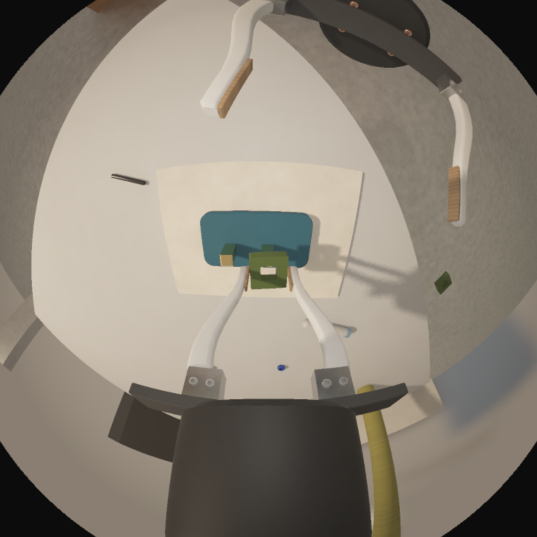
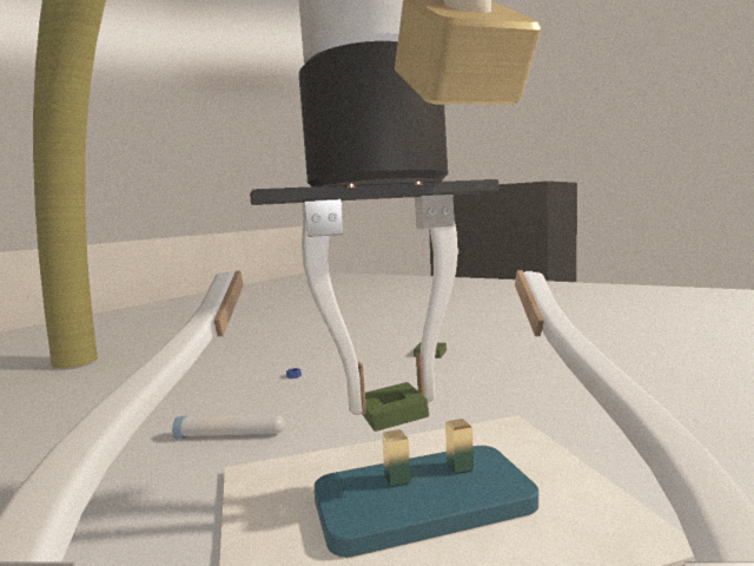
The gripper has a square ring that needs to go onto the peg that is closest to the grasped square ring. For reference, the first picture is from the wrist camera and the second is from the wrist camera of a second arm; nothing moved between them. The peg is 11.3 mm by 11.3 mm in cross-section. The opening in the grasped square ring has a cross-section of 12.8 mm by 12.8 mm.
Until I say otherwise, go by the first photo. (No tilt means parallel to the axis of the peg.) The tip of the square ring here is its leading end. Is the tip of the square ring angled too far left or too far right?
Too far left

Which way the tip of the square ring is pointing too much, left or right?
It points too much to the left.

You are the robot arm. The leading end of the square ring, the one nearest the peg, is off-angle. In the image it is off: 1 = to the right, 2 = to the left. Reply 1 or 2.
2
